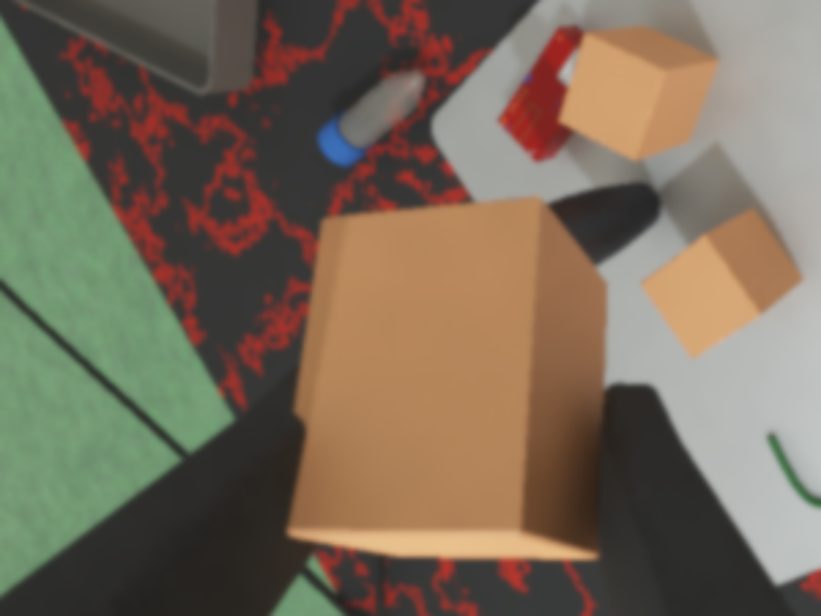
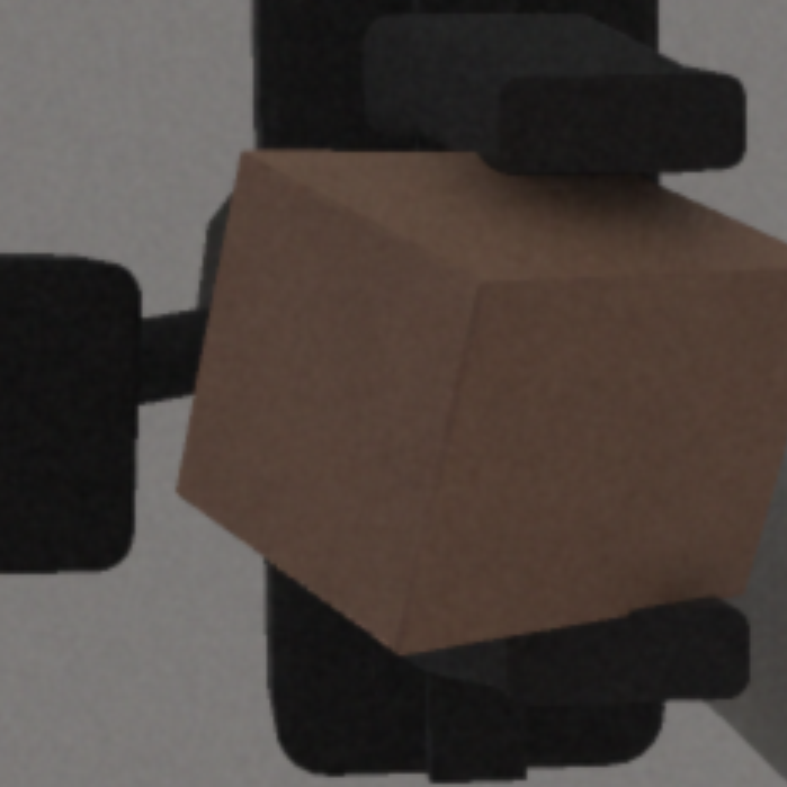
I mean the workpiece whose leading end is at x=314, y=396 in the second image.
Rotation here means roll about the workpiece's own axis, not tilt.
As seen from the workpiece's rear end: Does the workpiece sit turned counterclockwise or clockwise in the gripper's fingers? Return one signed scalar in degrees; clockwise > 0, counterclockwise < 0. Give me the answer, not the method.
-20

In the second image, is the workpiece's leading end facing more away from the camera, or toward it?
Toward
